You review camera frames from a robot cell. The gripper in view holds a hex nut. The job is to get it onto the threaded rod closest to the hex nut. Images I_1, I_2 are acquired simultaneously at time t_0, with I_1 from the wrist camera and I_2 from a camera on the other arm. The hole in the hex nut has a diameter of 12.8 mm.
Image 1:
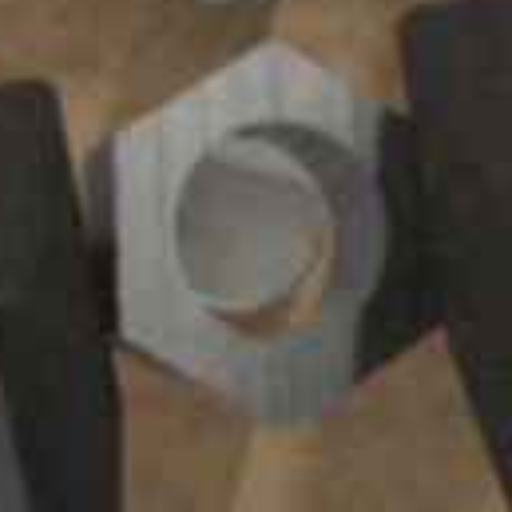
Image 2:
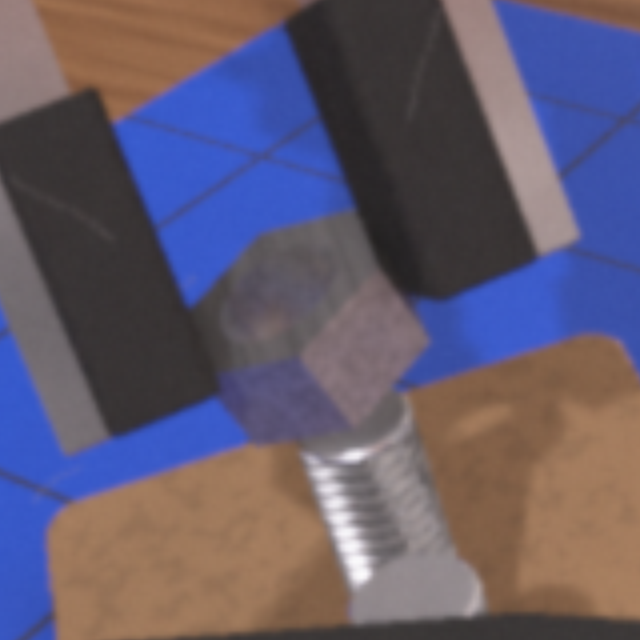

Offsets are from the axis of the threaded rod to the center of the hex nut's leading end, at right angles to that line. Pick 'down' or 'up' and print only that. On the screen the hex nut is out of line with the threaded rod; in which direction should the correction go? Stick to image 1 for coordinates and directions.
up
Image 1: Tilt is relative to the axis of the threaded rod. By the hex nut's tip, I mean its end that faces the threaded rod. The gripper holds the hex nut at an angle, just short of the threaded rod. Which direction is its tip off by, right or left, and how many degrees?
Left, 16 degrees
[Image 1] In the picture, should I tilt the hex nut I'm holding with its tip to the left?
No
